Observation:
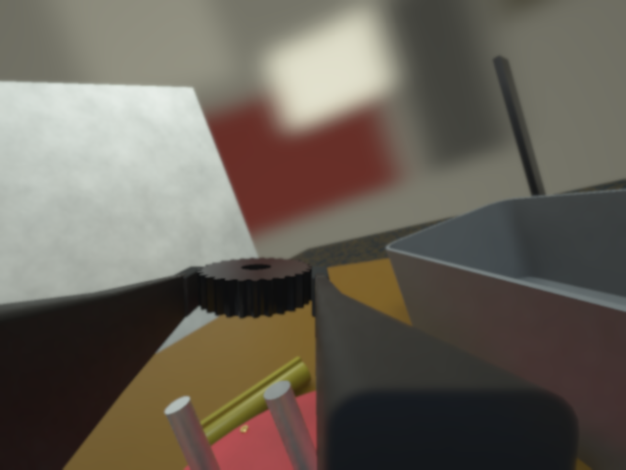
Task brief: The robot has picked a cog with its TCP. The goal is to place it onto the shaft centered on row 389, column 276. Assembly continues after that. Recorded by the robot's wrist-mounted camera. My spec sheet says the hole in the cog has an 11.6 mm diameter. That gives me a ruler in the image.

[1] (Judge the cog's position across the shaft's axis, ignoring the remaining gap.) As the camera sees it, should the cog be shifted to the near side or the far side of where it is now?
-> the near side
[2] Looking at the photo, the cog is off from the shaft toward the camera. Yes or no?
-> No
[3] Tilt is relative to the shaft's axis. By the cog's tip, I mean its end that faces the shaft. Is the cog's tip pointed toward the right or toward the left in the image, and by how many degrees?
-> Toward the left, 19°
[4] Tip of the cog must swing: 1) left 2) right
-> 2
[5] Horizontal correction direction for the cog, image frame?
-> left
